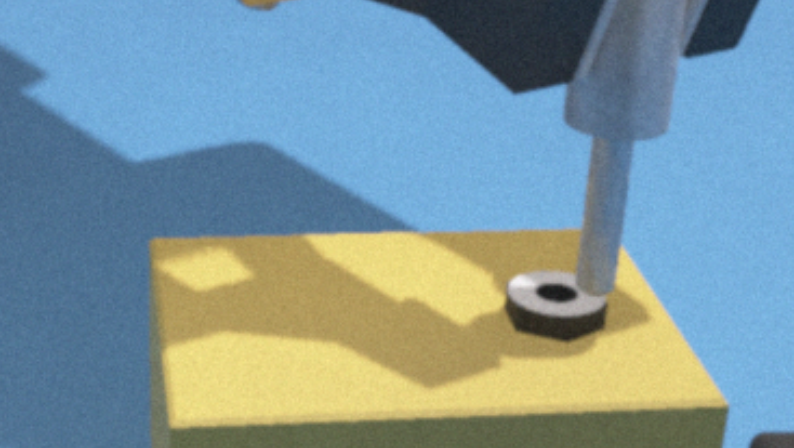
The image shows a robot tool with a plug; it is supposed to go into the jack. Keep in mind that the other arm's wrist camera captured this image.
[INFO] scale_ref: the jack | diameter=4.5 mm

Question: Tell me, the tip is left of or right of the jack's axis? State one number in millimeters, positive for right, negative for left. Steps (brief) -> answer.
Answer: Tip at x=594, y=290, jack at x=556, y=293
Gap along the axis ≈ 2.2 mm
Pushed straight in, it lands at x=592, y=309
Its miss has a component of 37.0 px right
Scale that way ≈ 9.98 px/mm
Offset = 37.0 / 9.98 = 3.7 mm
Answer: 3.7
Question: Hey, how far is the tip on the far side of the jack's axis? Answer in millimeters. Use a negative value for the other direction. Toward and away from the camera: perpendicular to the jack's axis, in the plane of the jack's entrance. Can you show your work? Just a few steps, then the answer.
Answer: Tip at x=594, y=290, jack at x=556, y=293
Gap along the axis ≈ 2.2 mm
Pushed straight in, it lands at x=592, y=309
Its miss has a component of 12.0 px closer to the camera
Scale that way ≈ 4.43 px/mm
Offset = 12.0 / 4.43 = 2.7 mm
Answer: -2.7
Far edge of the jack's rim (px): x=558, y=283
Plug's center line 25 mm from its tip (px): x=624, y=51
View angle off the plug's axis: 64°
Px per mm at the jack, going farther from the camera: 4.4
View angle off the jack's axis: 64°
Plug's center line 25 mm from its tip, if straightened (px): x=623, y=51
